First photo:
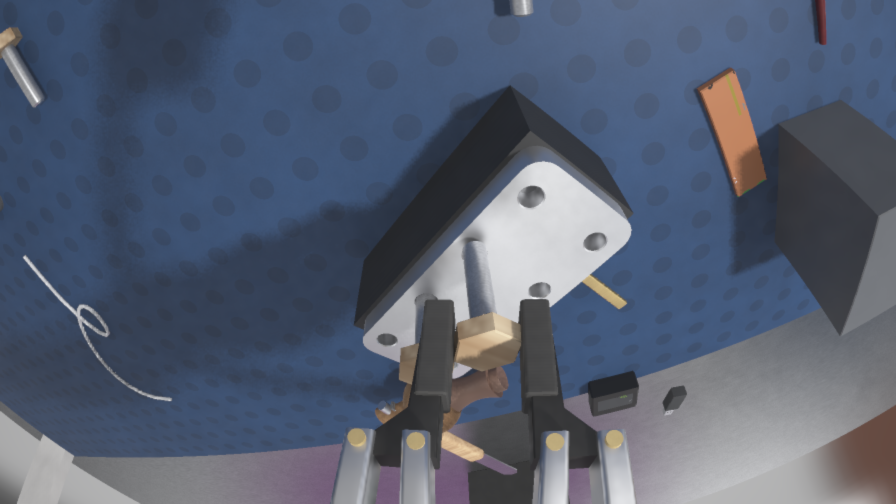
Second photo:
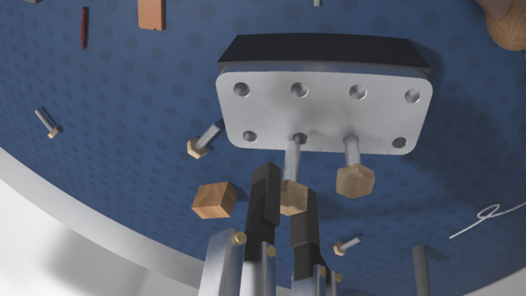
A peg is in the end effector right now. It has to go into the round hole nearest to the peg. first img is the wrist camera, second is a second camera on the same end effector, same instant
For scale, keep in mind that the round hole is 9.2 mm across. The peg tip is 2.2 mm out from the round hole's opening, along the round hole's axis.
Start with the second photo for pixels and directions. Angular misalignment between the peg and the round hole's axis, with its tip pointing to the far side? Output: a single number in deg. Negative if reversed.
3

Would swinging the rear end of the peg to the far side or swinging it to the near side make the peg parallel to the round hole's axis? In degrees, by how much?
Far side, 3°

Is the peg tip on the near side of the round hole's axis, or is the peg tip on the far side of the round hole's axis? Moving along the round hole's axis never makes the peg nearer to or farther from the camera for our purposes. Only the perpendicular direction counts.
Far side

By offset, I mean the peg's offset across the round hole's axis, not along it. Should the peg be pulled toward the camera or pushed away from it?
pulled

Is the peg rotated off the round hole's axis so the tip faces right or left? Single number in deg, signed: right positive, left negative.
-1

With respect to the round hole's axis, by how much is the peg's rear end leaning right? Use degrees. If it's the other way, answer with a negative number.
1
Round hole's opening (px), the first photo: (474, 254)
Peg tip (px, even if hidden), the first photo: (474, 248)
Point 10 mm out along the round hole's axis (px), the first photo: (476, 272)
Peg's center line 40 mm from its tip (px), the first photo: (486, 337)
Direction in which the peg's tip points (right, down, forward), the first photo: [-0.05, -0.68, 0.73]
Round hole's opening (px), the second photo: (299, 138)
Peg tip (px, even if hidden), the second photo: (293, 145)
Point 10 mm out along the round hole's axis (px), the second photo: (298, 150)
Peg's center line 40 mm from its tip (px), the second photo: (288, 195)
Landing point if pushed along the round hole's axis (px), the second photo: (293, 142)
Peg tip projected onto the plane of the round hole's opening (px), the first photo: (473, 244)

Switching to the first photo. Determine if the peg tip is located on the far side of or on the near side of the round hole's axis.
Near side

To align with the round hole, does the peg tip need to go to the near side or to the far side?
Far side
